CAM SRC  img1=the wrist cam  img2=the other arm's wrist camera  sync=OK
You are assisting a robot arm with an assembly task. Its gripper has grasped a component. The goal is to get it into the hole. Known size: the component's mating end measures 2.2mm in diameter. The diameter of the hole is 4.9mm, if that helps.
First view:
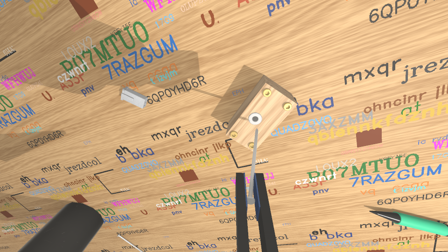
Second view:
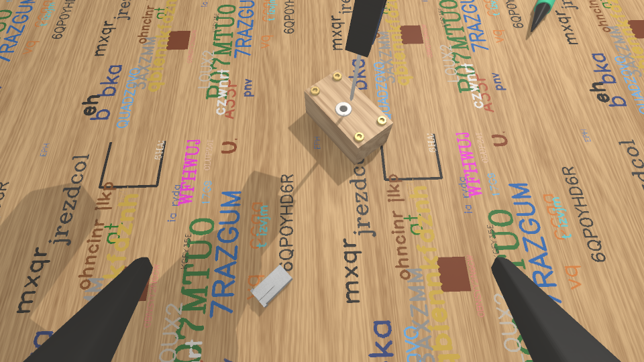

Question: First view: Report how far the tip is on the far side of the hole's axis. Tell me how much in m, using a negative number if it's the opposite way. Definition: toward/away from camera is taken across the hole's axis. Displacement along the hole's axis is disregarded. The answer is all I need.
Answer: 0.0042
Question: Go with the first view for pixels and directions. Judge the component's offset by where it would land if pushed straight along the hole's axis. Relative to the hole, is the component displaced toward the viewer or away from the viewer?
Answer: Away from the viewer
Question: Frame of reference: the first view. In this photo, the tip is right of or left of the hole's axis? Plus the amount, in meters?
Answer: right, 0.0011 m
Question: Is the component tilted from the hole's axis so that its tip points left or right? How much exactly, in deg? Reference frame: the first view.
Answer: right, 4 degrees
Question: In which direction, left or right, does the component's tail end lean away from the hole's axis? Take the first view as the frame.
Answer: left
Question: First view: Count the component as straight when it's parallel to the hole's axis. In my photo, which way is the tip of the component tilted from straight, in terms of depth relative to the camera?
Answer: Toward the camera
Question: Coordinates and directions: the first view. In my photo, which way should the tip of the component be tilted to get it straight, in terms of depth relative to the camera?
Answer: Away from the camera
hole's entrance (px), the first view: x=255, y=119
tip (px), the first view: x=257, y=128
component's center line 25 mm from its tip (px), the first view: x=255, y=147
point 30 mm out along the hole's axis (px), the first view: x=255, y=138
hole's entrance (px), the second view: x=343, y=108
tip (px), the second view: x=350, y=101
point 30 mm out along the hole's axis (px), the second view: x=346, y=78
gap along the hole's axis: 0.0081 m
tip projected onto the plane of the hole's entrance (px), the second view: x=350, y=108
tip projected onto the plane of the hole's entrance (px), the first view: x=256, y=123
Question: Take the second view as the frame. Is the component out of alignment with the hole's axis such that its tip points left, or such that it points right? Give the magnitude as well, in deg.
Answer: left, 2 degrees
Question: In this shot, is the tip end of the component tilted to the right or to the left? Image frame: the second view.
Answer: It's tilted to the left.
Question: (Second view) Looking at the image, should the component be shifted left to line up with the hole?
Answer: Yes
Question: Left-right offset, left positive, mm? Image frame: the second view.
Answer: -4.3 mm
